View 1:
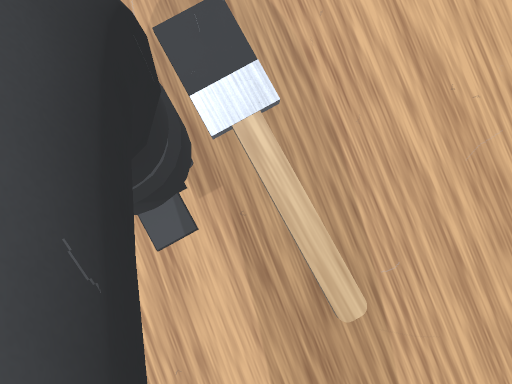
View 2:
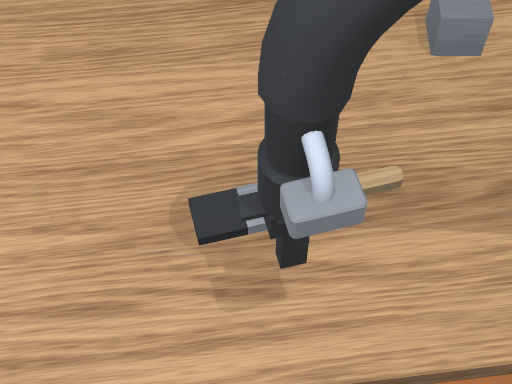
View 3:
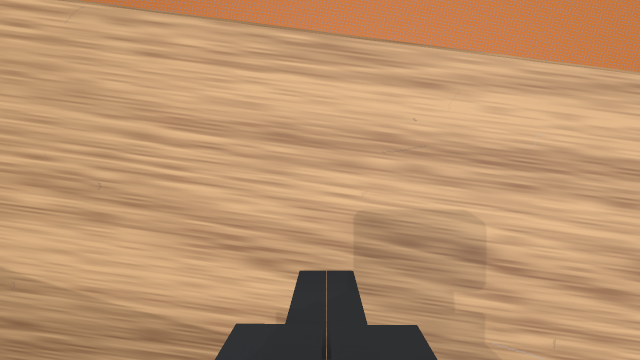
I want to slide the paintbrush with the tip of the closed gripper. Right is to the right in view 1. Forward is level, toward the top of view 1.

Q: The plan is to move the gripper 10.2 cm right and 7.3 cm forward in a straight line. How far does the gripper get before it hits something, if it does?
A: About 2.8 cm
